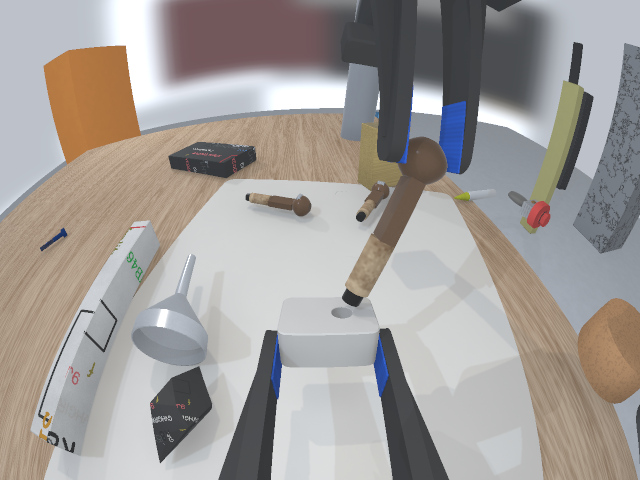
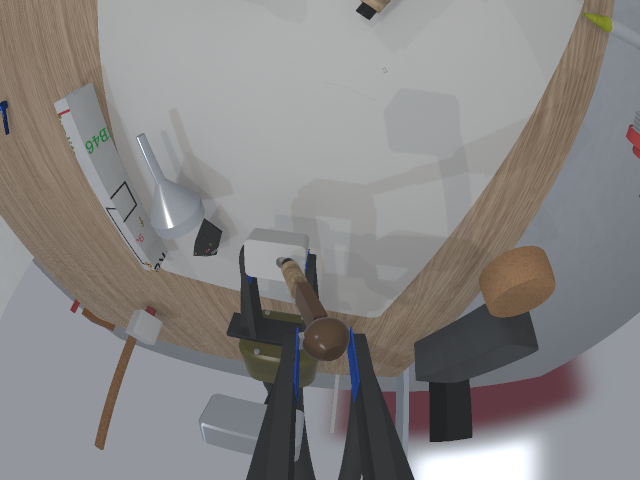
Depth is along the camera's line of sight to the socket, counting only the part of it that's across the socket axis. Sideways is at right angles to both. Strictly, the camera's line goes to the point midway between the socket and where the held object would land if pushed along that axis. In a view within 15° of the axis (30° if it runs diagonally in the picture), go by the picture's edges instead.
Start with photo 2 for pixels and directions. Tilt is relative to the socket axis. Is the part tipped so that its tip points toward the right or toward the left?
Its tip points toward the left.
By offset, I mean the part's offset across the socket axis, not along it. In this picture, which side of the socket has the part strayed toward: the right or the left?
It has strayed toward the right.
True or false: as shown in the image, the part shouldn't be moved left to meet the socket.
False
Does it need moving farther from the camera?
Yes.
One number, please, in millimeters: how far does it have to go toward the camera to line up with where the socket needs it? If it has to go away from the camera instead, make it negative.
-3 mm
